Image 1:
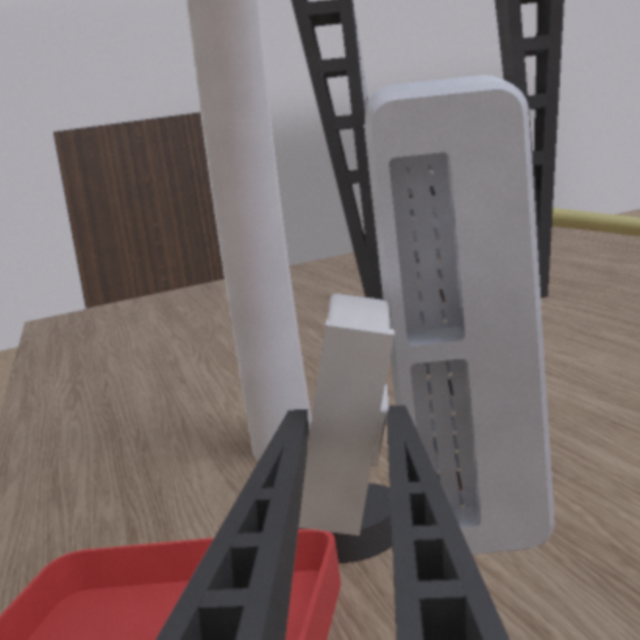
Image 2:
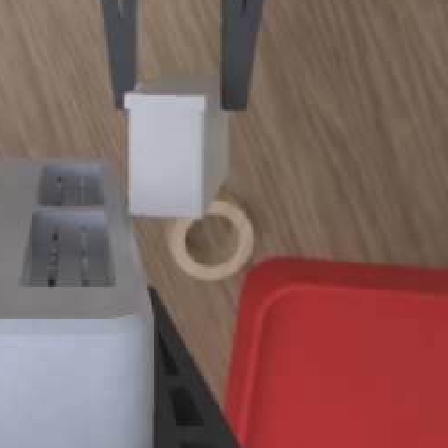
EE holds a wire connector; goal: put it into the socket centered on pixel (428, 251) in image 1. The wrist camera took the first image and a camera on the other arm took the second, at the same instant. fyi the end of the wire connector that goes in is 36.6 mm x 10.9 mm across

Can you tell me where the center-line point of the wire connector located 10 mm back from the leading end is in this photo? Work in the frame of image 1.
(344, 411)
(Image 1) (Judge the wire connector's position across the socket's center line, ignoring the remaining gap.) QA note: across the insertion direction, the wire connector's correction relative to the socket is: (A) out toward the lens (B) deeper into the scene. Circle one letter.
A
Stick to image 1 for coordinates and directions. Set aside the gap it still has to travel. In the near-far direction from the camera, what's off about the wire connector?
It's too far from the camera.
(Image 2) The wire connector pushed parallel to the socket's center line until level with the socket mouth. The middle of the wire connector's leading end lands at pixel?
(183, 202)
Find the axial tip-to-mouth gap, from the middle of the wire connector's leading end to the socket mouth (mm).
2 mm
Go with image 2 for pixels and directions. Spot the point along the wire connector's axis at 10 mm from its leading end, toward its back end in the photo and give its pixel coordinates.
(183, 129)
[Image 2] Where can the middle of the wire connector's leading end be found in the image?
(183, 191)
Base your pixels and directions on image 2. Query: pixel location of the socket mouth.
(69, 243)
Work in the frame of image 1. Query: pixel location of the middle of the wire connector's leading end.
(345, 386)
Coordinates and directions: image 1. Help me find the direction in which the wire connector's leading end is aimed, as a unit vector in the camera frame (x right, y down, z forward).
[-0.01, -0.22, 0.98]
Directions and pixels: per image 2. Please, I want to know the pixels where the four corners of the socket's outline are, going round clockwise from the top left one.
(33, 211), (106, 211), (117, 286), (18, 286)
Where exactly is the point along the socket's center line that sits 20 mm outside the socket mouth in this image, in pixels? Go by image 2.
(69, 94)
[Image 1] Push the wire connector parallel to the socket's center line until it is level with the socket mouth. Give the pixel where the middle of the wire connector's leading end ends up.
(346, 381)
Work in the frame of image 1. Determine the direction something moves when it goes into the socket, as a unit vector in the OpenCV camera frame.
[-0.01, -0.22, 0.98]
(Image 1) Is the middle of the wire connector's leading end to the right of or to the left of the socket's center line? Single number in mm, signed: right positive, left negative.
-17
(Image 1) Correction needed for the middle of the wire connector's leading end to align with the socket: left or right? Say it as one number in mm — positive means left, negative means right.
-17
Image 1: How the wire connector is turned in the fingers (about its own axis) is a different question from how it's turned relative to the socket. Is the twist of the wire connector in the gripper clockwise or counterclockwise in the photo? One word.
clockwise
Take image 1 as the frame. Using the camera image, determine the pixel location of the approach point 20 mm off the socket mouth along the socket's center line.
(437, 288)
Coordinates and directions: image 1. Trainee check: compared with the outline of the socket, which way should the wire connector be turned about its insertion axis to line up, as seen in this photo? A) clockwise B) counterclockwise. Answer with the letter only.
B
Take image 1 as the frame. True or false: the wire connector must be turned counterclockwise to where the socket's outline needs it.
True
